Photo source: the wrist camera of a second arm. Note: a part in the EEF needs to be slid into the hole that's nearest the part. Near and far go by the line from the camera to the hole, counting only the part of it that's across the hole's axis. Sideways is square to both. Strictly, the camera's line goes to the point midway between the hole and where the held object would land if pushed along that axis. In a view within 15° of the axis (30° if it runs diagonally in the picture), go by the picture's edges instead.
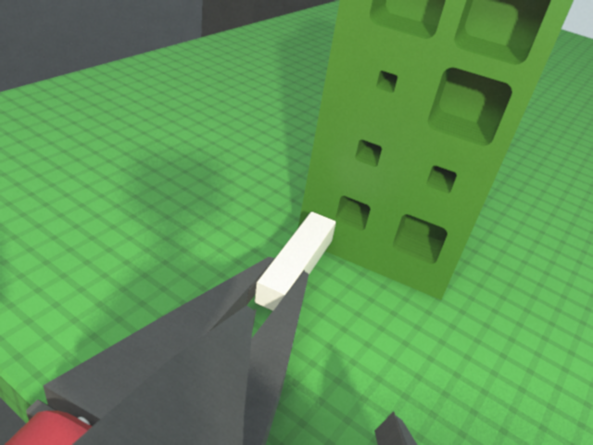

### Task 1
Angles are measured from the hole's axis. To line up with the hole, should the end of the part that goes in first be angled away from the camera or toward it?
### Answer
away
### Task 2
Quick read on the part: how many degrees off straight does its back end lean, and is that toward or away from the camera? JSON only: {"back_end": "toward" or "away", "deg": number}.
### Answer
{"back_end": "away", "deg": 3}
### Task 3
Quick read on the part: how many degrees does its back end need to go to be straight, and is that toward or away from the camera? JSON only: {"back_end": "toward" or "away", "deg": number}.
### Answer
{"back_end": "toward", "deg": 3}
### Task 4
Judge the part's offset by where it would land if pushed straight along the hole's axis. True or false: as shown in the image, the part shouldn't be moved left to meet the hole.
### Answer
True
